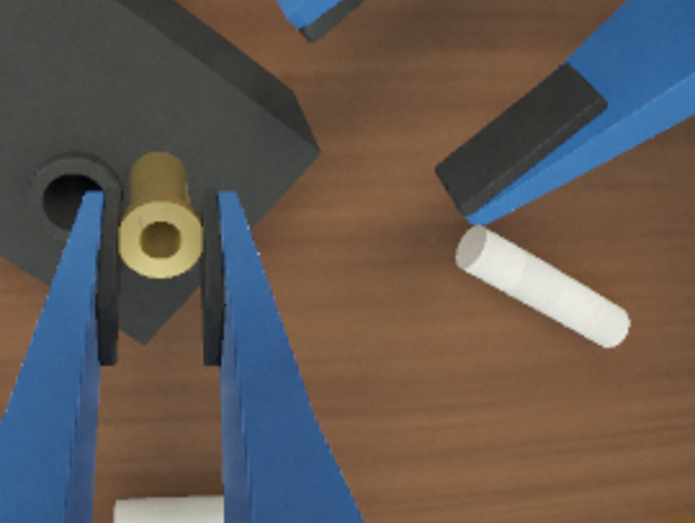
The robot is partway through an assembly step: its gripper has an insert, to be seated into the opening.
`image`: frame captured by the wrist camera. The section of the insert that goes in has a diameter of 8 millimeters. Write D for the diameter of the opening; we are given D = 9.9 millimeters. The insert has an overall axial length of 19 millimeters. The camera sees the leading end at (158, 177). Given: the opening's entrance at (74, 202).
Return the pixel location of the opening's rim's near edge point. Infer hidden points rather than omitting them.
(75, 173)
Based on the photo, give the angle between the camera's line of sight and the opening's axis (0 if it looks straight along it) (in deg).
27
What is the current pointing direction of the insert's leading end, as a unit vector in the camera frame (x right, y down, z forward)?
[0.02, -0.54, 0.84]
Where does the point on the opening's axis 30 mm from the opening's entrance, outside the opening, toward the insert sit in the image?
(58, 311)
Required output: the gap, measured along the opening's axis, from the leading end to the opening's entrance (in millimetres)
6.0
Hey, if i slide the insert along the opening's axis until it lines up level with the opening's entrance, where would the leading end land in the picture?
(157, 160)
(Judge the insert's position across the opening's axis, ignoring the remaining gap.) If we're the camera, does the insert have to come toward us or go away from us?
away from us
